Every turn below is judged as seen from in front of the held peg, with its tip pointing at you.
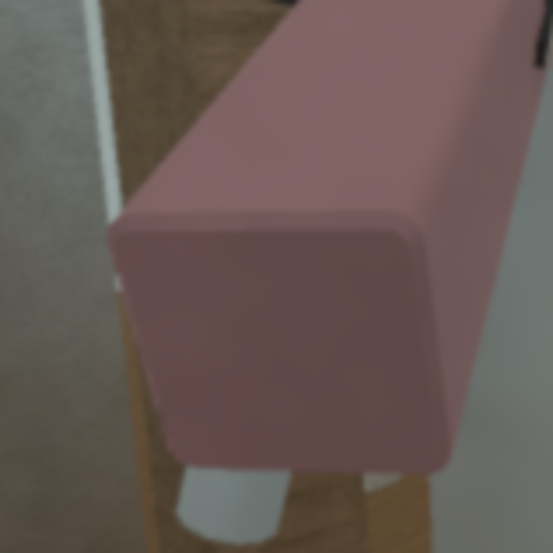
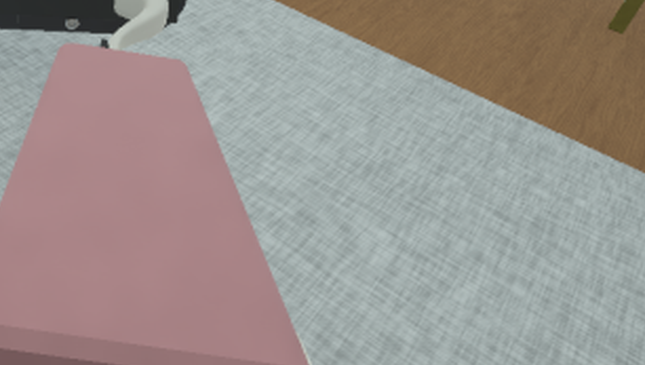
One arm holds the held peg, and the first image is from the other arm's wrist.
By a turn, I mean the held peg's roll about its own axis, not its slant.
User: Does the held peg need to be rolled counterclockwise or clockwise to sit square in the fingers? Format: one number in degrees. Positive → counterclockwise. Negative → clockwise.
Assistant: -9
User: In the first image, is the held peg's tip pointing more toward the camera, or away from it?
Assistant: toward
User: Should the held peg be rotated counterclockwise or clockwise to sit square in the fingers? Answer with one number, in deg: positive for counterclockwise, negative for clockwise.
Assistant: -9
